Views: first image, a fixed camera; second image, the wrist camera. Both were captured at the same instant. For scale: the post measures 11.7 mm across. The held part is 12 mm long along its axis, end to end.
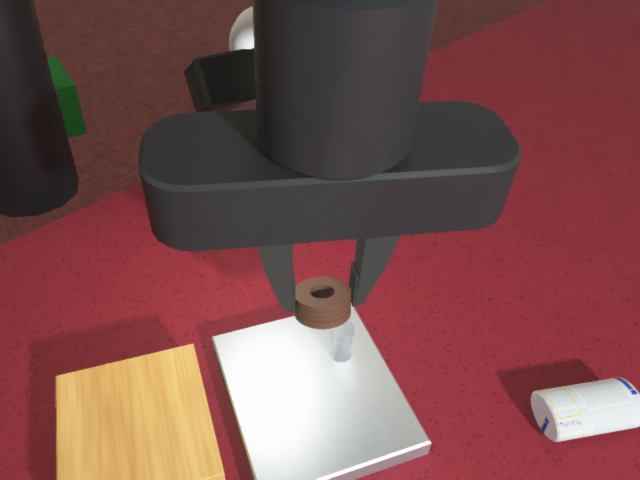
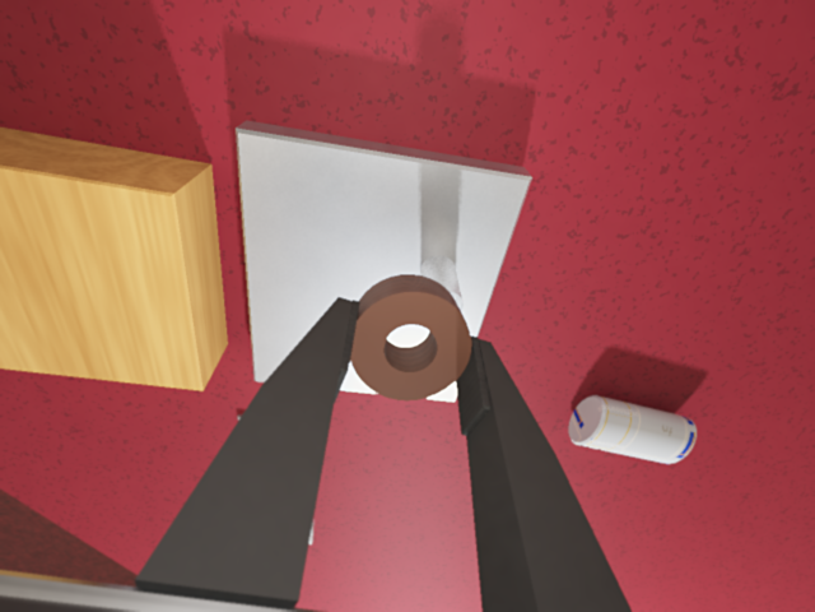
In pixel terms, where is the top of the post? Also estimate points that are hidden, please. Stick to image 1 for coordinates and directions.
(343, 328)

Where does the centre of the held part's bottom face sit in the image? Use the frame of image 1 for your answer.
(322, 312)

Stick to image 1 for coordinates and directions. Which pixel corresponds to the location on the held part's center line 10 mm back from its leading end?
(322, 295)

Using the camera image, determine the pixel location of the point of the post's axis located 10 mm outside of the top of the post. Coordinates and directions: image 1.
(344, 315)

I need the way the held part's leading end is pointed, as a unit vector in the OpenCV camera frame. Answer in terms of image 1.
[0.02, 0.89, 0.46]

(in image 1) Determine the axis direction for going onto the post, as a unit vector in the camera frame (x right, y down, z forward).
[-0.04, 0.77, 0.64]

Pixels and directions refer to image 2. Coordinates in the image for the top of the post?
(443, 307)

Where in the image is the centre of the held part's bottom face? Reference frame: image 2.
(406, 325)

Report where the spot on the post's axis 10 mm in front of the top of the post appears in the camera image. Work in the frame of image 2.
(446, 329)

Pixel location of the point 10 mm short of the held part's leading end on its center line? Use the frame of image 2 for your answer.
(409, 344)

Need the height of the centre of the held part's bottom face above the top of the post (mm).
13 mm

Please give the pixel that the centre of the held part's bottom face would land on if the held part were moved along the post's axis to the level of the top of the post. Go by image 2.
(406, 296)

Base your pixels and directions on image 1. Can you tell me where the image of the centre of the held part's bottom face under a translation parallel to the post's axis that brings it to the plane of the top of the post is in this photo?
(321, 330)

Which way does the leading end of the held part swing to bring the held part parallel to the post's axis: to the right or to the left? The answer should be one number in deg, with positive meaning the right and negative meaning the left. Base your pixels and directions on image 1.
-4

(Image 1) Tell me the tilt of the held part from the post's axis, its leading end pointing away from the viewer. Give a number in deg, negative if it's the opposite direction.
-12

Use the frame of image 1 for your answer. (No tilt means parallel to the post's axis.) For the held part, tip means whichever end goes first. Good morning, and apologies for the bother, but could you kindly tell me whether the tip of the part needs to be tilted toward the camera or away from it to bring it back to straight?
Away

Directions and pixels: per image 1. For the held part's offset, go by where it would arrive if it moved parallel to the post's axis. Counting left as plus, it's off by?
11 mm

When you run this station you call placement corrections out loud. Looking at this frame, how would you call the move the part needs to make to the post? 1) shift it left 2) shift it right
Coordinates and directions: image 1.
2

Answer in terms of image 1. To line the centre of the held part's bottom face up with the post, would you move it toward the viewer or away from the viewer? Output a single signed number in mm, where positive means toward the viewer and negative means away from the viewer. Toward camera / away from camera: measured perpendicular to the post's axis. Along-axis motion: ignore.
-3

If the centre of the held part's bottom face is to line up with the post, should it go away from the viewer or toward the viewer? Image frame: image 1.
Away

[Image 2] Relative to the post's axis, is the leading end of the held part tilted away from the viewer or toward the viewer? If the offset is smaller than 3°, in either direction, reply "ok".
Away

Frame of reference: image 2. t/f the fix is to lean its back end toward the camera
false

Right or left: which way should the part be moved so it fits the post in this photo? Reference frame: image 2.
right

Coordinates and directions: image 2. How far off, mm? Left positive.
10 mm
